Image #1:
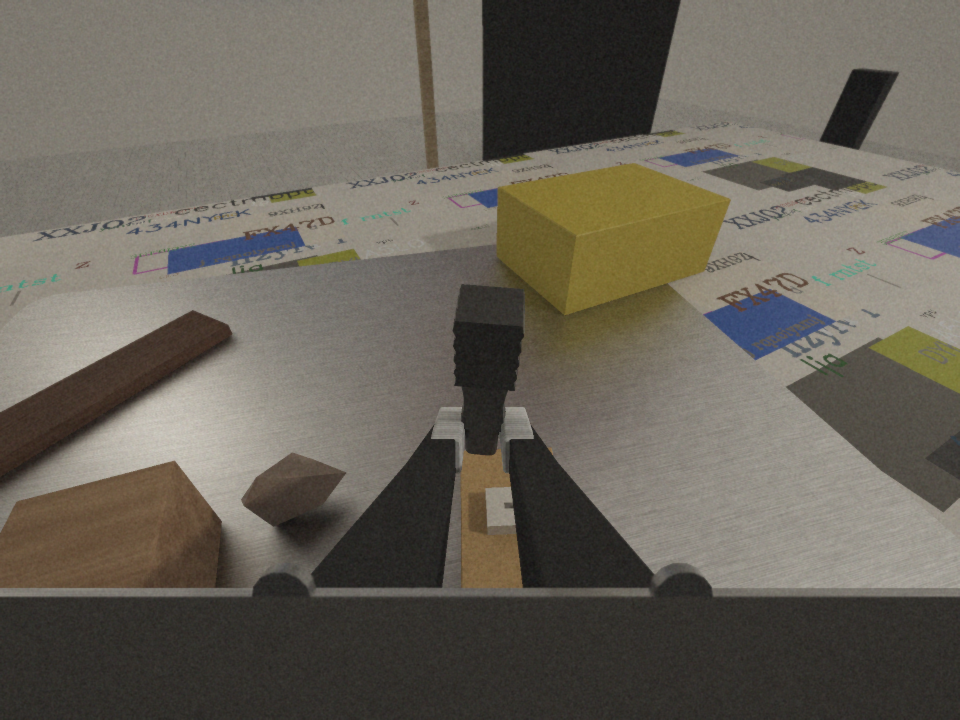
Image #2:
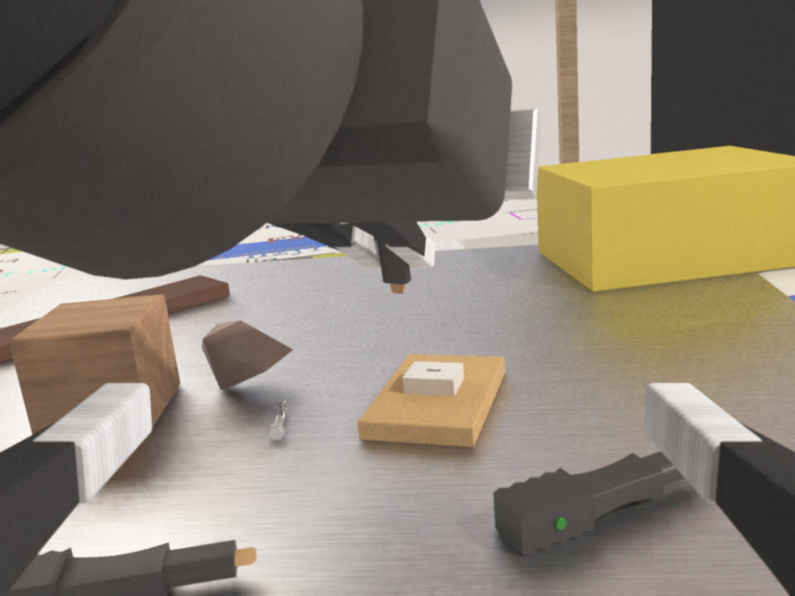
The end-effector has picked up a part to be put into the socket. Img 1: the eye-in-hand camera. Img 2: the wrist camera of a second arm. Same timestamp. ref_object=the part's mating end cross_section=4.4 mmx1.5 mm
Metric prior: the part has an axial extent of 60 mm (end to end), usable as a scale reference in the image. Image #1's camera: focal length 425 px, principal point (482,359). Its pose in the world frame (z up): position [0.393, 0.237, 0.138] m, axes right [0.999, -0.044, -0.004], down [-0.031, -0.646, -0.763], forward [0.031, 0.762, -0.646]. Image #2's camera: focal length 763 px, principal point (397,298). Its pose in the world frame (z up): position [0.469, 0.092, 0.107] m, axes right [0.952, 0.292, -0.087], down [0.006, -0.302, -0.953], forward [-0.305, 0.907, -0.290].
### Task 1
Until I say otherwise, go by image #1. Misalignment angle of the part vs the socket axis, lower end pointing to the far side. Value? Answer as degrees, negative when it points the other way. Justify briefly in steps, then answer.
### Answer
Lower end at (480,453)
50 mm back along its center line: (488,340)
If it were straight, that would be at (479,309)
The difference has a component of 26.8 px to the near side
At about 2.82 px/mm, that's 26.8 / 2.82 = 9.5 mm
Its rear end leans asin(9.5 / 50) = 11° that way, so its lower end points to the far side
Answer: 11
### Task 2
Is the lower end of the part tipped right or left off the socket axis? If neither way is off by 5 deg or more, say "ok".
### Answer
ok
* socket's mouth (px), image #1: (511,505)
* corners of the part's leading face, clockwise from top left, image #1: (475,450), (486,451), (486,455), (474,454)
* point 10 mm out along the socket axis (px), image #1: (513,488)
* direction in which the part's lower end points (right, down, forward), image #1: [-0.03, 0.62, 0.78]
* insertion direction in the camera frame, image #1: [0.00, 0.76, 0.65]
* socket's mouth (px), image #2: (433,370)
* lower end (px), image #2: (398,292)
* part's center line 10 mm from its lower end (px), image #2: (395,264)
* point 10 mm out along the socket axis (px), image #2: (430,341)
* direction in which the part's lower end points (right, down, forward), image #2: [0.11, 0.88, 0.47]
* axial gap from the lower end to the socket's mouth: 25.6 mm
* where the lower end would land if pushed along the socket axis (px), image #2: (405,366)
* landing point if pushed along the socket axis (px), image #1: (481,501)
